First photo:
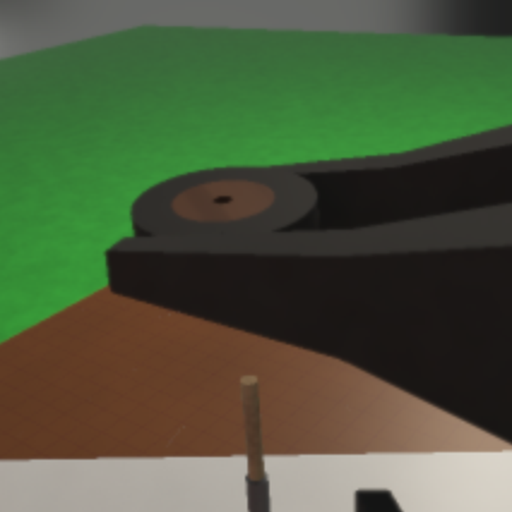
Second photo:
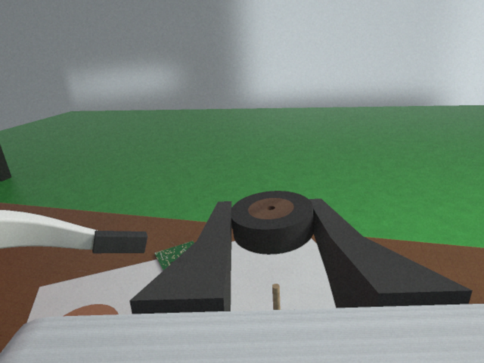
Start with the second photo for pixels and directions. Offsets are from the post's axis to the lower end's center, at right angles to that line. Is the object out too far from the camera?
Yes
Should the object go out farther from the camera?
No
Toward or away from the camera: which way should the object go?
Toward the camera
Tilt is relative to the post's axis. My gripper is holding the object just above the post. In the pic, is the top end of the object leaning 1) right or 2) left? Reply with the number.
2
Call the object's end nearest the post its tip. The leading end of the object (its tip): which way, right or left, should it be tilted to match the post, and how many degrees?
Left, 3°
